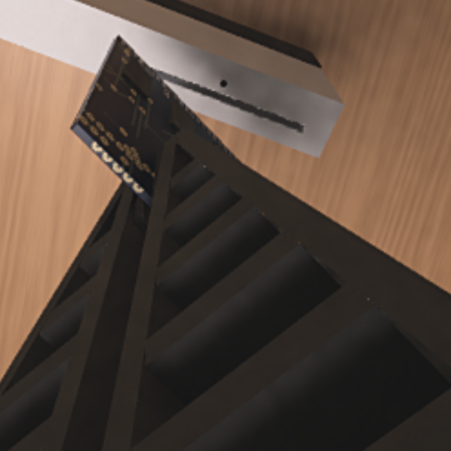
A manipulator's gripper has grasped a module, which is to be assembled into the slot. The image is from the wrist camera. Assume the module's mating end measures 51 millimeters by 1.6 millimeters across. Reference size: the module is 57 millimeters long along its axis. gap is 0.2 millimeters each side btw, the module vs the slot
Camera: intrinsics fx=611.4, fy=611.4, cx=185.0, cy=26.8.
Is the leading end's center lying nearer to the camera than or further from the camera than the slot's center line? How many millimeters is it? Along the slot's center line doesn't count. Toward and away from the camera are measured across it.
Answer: nearer, 3.4 mm
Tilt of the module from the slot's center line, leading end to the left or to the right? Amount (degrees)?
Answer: left, 1 deg
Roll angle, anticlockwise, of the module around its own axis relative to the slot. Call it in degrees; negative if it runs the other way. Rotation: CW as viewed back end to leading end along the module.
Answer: -26
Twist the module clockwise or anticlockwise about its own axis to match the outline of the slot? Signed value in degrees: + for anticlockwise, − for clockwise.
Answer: 26
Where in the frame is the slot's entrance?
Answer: (217, 96)
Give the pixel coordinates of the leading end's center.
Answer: (188, 111)
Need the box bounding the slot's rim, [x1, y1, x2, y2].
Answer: [129, 60, 304, 132]
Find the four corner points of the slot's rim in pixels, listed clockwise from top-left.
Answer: (131, 60), (304, 125), (301, 132), (129, 66)
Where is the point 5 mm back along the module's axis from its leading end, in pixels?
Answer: (188, 118)
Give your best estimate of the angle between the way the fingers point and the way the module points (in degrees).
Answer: 0 deg
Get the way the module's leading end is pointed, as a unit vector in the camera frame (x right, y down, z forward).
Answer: [0.00, -0.22, 0.98]
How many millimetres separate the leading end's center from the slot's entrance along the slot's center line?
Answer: 18.1 mm
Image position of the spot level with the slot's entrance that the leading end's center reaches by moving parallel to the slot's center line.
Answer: (188, 86)
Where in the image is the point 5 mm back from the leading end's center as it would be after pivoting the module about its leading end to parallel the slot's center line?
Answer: (188, 119)
